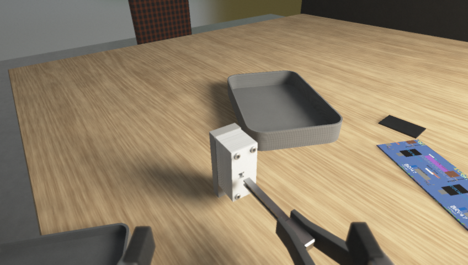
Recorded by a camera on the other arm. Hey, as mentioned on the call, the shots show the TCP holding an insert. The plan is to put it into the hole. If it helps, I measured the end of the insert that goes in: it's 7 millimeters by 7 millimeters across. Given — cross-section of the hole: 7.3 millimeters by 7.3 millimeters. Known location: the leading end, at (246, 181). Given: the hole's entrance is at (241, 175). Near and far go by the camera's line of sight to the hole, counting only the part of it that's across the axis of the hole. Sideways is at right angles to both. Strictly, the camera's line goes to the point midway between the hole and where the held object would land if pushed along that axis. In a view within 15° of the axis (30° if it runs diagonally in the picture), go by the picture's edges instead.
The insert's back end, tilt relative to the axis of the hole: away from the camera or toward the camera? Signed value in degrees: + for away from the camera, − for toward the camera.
-0.1

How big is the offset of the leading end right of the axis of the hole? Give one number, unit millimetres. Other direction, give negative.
0

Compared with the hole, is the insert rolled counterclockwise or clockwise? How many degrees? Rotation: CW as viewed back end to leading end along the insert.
Hard to tell from this view: probably between 17.0° clockwise and 36.0° counterclockwise. A closer look or another angle would help.

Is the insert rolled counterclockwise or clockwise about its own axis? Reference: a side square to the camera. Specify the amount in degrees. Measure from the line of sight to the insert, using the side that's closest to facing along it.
Unclear from this view: somewhere between 65.0° clockwise and 12.0° clockwise. I'd look again from closer, or from another side.

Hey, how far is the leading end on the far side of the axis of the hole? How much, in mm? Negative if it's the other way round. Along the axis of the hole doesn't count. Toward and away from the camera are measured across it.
0

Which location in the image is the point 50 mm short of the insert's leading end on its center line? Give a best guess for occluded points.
(280, 216)

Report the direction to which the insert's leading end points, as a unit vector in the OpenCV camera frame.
[-0.53, -0.46, 0.71]

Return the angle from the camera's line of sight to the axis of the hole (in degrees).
52.1°

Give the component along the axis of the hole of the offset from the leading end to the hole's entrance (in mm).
9 mm

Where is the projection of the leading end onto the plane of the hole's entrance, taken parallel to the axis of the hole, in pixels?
(240, 175)
